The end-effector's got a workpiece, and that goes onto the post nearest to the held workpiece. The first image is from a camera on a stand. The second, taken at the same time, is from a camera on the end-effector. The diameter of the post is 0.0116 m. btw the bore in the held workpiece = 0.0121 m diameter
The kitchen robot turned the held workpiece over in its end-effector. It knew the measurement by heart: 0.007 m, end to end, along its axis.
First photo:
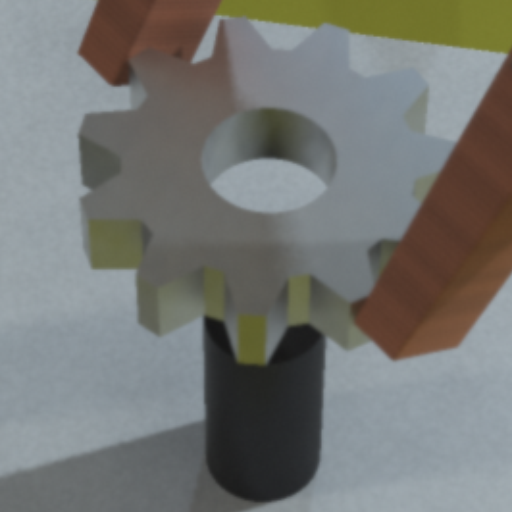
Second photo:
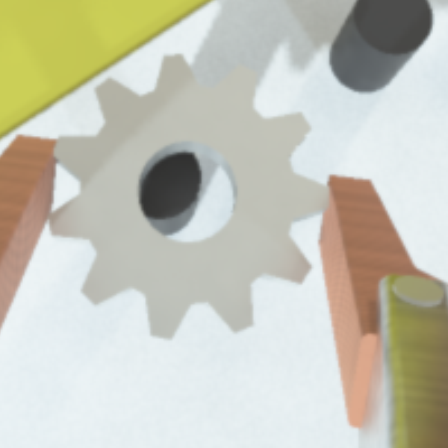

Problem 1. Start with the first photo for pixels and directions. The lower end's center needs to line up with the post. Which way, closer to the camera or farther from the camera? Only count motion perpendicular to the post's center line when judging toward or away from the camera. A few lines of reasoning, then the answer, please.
Lower end at (268, 209), post at (265, 313)
Gap along the axis ≈ 8.8 mm
Pushed straight on, it lands at (267, 267)
Its miss has a component of 46.4 px farther from the camera
Scale that way ≈ 8.55 px/mm
Offset = 46.4 / 8.55 = 5.4 mm
Answer: closer

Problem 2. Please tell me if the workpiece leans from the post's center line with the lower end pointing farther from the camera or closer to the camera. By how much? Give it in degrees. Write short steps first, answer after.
If it were straight, the workpiece would be seen about 38° from end-on
It's seen about 38° from end-on
Its top leans 38 - 38 = 0°
Answer: 0°
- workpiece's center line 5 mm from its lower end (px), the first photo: (269, 175)
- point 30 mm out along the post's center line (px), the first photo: (268, 105)
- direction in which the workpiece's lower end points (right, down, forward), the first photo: [-0.07, 0.58, 0.81]
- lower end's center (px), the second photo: (186, 198)
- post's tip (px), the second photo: (159, 176)
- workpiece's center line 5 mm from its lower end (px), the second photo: (187, 193)
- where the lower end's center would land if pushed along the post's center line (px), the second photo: (185, 206)

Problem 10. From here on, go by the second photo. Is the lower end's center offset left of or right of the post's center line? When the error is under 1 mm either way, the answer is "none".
right

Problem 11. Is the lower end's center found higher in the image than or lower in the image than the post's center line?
lower

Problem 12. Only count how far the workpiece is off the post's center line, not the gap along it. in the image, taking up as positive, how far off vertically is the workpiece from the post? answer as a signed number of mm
-4.1 mm
